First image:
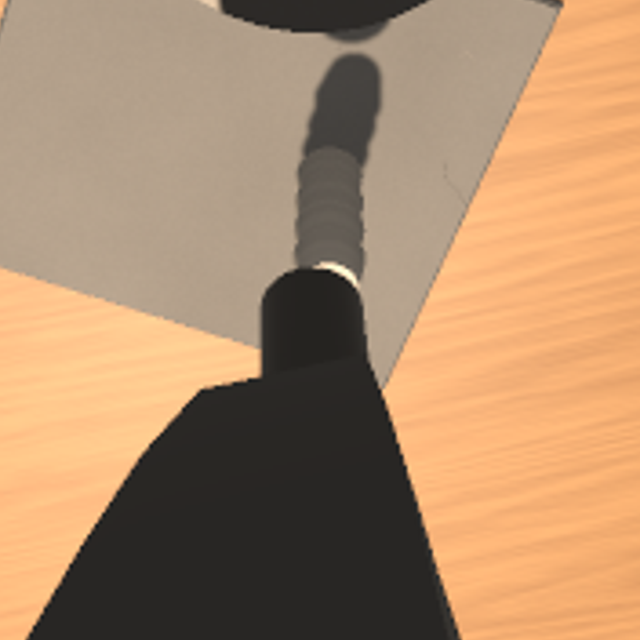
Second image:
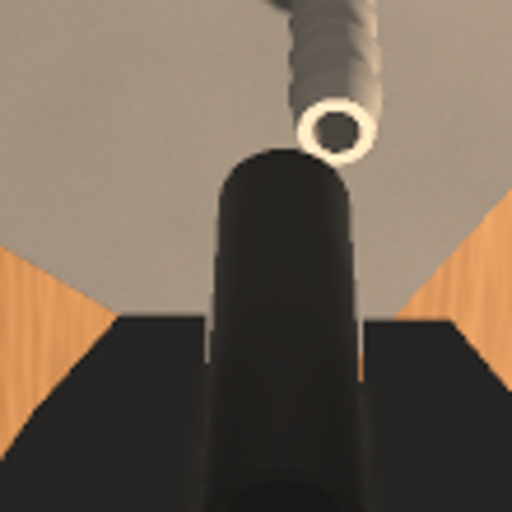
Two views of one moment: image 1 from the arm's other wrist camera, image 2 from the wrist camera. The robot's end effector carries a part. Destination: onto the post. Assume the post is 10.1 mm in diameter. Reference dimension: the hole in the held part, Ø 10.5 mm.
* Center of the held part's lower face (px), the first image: [311, 309]
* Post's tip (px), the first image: [328, 288]
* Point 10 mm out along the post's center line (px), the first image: [328, 335]
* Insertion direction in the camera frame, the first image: [0.04, -0.36, 0.93]
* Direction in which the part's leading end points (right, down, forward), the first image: [-0.01, -0.35, 0.93]
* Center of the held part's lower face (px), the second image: [284, 204]
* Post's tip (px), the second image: [336, 132]
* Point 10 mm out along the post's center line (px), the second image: [338, 190]
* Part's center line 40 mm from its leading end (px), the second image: [284, 497]
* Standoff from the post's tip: 11.4 mm
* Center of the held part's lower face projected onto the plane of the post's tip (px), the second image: [285, 137]
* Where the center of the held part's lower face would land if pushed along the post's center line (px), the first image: [312, 257]

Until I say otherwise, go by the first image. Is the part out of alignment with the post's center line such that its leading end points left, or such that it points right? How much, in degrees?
Left, 2.8 degrees

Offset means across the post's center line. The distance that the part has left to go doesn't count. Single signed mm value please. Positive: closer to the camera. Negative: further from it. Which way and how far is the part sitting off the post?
4.8

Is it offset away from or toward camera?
Toward

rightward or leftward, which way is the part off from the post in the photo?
leftward

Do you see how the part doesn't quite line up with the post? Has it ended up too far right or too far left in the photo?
It's ended up too far left.
